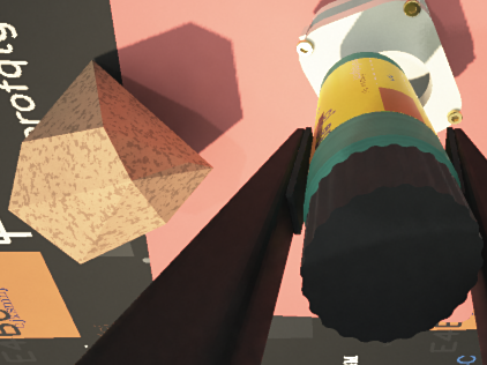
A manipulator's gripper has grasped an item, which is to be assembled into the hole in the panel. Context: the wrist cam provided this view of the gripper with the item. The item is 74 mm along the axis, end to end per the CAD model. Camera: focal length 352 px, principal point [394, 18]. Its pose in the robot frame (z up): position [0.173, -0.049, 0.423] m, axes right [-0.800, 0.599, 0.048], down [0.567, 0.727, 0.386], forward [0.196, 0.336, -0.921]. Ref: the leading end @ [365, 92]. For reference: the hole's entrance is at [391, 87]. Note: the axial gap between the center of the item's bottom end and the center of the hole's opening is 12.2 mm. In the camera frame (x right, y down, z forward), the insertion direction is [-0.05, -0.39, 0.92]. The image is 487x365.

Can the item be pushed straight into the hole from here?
Not yet. Swing the item's rear end 6° left and 11° farther from the camera, pivoting on its leading end. Shift the item 10.3 mm right and 6.1 mm farther from the camera. Then push it straight in.

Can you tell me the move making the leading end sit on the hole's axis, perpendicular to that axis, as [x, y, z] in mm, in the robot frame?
[-4.5, 11.1, 0.0]

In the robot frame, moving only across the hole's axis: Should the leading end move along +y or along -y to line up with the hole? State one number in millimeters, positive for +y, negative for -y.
11.1

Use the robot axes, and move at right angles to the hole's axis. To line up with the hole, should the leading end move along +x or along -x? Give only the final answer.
-x

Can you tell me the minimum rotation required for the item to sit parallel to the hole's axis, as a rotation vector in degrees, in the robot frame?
[-5, 12, 0]
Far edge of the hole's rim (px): [391, 121]
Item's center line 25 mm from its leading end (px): [370, 125]
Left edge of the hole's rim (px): [349, 88]
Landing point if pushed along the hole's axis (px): [365, 75]
